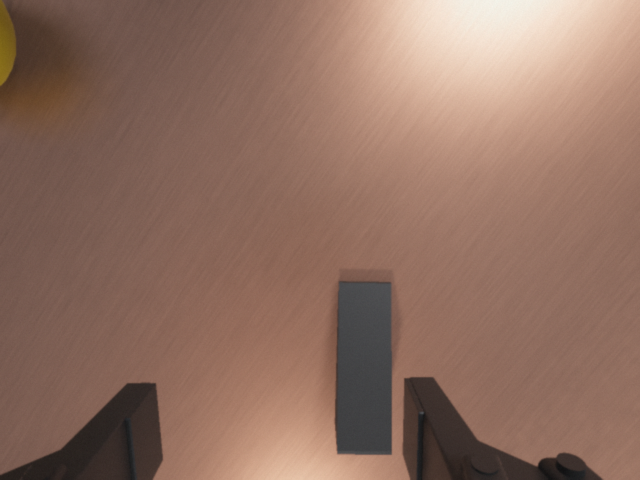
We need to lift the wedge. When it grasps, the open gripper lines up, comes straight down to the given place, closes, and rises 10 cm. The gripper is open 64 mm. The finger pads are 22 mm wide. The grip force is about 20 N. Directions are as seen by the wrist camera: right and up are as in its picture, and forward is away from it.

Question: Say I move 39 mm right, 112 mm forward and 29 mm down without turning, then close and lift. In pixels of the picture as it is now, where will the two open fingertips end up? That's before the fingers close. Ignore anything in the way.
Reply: (314, 384) and (434, 382)

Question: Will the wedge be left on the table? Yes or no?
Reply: No
